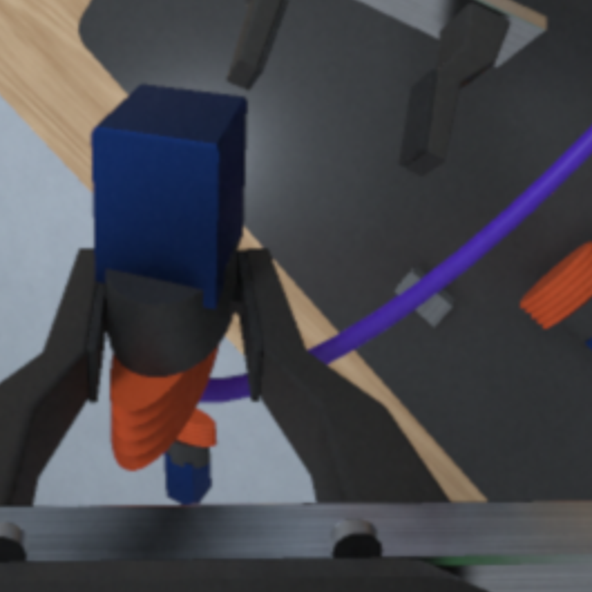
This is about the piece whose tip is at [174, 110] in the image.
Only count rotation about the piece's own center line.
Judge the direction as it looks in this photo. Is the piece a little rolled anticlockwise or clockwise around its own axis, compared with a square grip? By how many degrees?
19 degrees clockwise
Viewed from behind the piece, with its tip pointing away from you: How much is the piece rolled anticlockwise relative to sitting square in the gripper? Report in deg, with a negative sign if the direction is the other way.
19
